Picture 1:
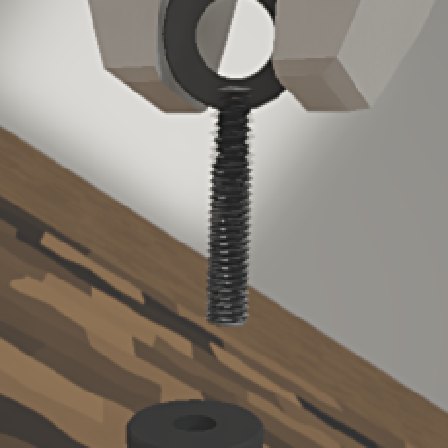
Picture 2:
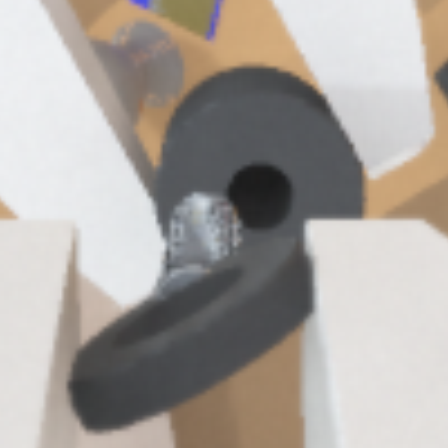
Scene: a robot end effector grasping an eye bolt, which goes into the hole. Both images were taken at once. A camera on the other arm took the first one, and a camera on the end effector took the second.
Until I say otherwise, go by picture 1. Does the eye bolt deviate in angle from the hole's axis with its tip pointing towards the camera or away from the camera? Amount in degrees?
0 degrees
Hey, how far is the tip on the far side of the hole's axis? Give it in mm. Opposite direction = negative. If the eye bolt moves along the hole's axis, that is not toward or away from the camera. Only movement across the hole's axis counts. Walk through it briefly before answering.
Tip at [226, 321], hole at [194, 423]
Gap along the axis ≈ 16.2 mm
Pushed straight in, it lands at [225, 430]
Its miss has a component of 7.3 px towards the camera
Scale that way ≈ 2.67 px/mm
Offset = 7.3 / 2.67 = 2.7 mm
Answer: -2.7
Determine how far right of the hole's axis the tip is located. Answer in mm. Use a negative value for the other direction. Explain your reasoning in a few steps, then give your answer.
Tip at [226, 321], hole at [194, 423]
Gap along the axis ≈ 16.2 mm
Pushed straight in, it lands at [225, 430]
Its miss has a component of 30.6 px right
Scale that way ≈ 6.88 px/mm
Offset = 30.6 / 6.88 = 4.4 mm
Answer: 4.4
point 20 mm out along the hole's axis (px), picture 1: [194, 290]
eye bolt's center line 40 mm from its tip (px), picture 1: [236, 9]
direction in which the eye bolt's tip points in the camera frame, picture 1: [-0.02, 0.96, 0.28]
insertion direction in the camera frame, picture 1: [0.00, 0.96, 0.27]
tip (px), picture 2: [205, 225]
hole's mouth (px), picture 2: [260, 197]
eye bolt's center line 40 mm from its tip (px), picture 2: [190, 342]
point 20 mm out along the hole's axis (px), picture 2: [266, 237]
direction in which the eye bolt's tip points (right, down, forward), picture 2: [0.01, -0.01, 1.00]
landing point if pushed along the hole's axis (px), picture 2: [205, 193]
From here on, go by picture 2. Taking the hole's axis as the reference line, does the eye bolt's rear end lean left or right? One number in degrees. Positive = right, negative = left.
-1
